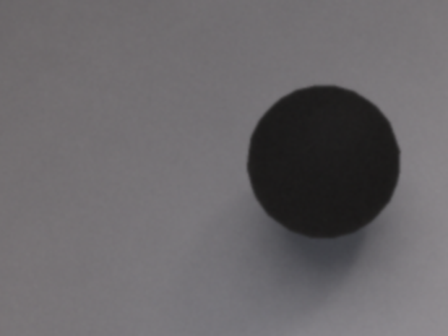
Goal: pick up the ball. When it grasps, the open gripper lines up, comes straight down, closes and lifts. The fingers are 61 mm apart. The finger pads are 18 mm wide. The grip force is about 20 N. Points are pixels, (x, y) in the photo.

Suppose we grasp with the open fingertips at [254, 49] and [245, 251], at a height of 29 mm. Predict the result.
It slips out of the fingers as they lift.
